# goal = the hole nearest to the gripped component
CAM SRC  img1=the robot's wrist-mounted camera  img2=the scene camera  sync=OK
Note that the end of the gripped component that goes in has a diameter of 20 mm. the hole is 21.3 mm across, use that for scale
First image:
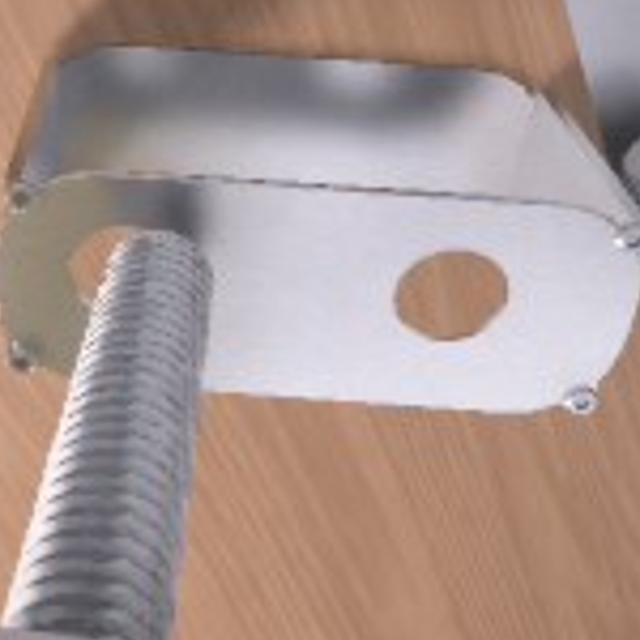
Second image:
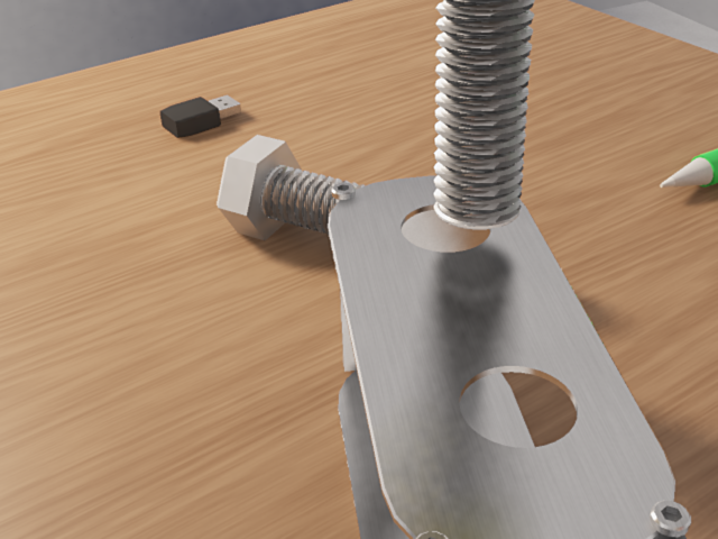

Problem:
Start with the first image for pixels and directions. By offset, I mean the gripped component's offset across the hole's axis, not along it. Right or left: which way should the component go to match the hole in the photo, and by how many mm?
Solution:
Left, 6 mm
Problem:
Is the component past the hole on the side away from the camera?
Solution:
No
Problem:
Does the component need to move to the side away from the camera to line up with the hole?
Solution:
Yes
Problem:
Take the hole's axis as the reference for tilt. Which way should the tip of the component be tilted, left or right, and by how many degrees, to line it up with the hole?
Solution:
Left, 5.1 degrees
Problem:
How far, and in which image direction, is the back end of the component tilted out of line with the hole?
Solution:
5.1° to the left
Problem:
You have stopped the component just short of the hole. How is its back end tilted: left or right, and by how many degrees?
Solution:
Left, 5.1°
